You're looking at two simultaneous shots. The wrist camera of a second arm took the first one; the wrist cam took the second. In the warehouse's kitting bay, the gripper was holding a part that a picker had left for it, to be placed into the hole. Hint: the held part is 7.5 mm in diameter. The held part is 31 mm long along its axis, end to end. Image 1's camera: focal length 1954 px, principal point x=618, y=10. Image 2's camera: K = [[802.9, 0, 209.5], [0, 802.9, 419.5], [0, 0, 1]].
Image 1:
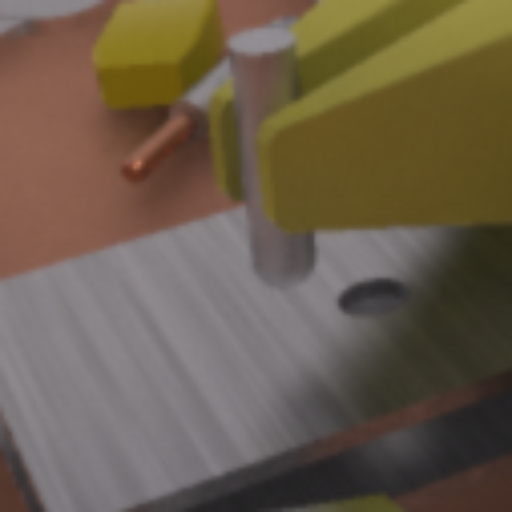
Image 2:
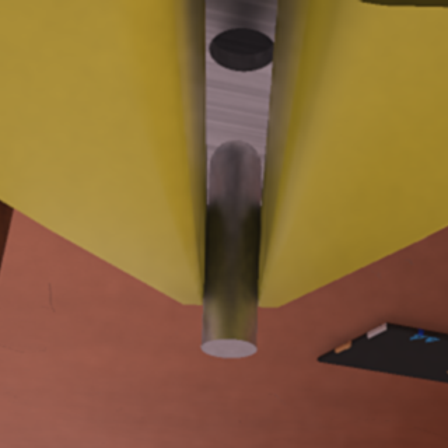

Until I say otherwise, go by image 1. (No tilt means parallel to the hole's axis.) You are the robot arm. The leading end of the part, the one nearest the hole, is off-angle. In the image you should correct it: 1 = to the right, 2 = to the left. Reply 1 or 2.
1

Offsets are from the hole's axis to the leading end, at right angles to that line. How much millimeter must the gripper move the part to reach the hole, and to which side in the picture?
9.9 mm to the right

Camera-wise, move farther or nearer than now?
Farther

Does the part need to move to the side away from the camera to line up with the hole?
Yes

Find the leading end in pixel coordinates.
x=286, y=284

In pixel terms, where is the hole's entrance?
x=373, y=297

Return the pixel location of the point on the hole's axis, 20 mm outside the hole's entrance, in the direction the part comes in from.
x=351, y=151

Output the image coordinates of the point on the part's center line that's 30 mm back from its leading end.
x=262, y=48

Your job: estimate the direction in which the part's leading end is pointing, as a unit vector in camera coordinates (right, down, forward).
[0.03, 0.93, 0.37]

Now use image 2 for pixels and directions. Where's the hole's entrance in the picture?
x=242, y=50

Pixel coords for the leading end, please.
x=236, y=144

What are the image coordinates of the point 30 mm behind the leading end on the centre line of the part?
x=229, y=341

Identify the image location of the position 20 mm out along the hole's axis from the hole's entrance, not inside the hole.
x=234, y=191

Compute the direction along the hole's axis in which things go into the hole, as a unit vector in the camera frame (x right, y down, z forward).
[0.06, -0.98, 0.19]

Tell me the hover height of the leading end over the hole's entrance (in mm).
7.0 mm

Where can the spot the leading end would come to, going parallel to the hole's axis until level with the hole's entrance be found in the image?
x=238, y=100

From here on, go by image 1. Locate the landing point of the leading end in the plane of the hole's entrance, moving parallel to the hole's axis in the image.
x=295, y=335

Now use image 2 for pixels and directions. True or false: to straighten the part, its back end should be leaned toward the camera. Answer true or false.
false

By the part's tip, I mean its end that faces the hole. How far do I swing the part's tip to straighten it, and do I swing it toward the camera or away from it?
3°, toward the camera
